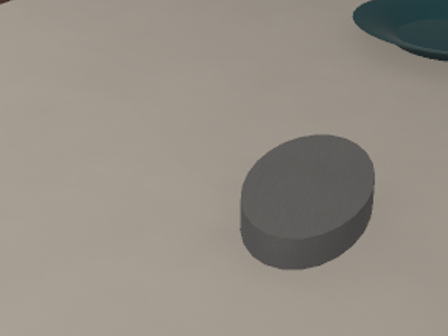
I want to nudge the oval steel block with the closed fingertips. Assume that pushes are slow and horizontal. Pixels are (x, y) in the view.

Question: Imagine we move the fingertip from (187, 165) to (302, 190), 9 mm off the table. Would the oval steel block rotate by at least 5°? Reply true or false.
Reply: false
